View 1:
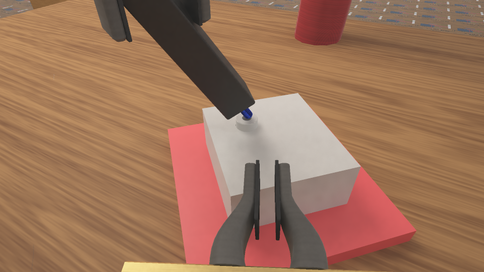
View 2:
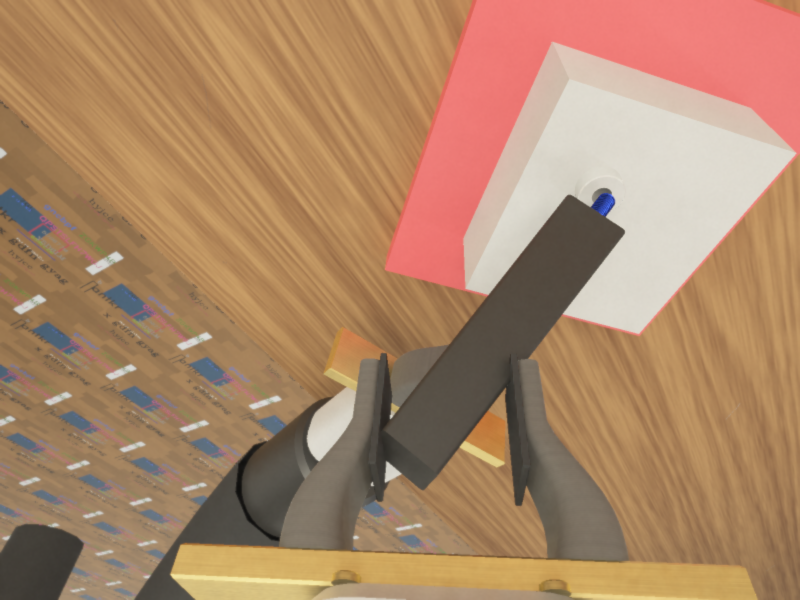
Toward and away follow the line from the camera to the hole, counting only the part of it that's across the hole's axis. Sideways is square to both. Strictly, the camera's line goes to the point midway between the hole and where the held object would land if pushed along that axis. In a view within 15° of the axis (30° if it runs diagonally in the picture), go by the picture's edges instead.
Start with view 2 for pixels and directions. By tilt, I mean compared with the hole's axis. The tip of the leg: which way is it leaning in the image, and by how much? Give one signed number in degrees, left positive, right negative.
-31°
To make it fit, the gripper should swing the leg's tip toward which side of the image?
Left
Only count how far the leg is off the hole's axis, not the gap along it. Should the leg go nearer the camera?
Yes
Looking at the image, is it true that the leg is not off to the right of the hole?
No
